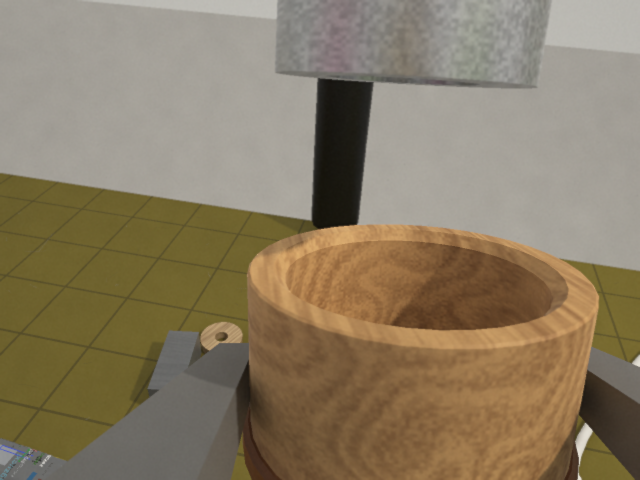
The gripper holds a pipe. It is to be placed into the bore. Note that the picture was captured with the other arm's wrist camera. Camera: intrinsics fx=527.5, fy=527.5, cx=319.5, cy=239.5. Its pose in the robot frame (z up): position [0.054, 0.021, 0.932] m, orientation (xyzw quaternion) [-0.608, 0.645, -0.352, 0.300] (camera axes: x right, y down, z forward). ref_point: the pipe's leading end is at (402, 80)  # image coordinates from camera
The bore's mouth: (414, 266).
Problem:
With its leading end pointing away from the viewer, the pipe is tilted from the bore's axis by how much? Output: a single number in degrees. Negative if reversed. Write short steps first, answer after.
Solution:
If it were straight, the pipe would be seen about 90° from end-on
It's seen about 92° from end-on
Its back end leans 92 - 90 = 2° away from the viewer, so its leading end points toward the viewer
So: -2

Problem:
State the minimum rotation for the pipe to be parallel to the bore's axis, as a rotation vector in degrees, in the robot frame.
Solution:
[-2, -1, 1]

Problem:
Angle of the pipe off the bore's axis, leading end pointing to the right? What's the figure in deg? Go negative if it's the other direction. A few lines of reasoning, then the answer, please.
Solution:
Leading end at (402, 80)
10 mm back along its center line: (409, 11)
If it were straight, that would be at (406, 10)
The difference has a component of 2.4 px to the right
At about 6.73 px/mm, that's 2.4 / 6.73 = 0.4 mm
Its back end leans asin(0.4 / 10) = 2° that way, so its leading end points to the left
So: -2

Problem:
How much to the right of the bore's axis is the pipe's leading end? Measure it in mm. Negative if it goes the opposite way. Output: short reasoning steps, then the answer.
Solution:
Leading end at (402, 80), bore at (414, 266)
Gap along the axis ≈ 30.6 mm
Pushed straight in, it lands at (391, 266)
Its miss has a component of 23.3 px to the left
Scale that way ≈ 5.88 px/mm
Offset = 23.3 / 5.88 = 4.0 mm
So: -4.0

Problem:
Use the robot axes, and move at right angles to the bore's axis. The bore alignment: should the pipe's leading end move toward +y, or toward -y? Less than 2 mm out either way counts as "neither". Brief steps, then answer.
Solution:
Move to the right ≈ 4.0 mm, along [-0.25, -0.97, 0.08]
Move away from the viewer ≈ 0.7 mm, along [0.92, -0.26, -0.30]
y: 4.0 × -0.97 + 0.7 × -0.26 = -4.1 mm
So: -y

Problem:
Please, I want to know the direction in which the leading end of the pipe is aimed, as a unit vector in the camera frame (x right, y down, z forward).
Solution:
[-0.06, 0.96, 0.27]
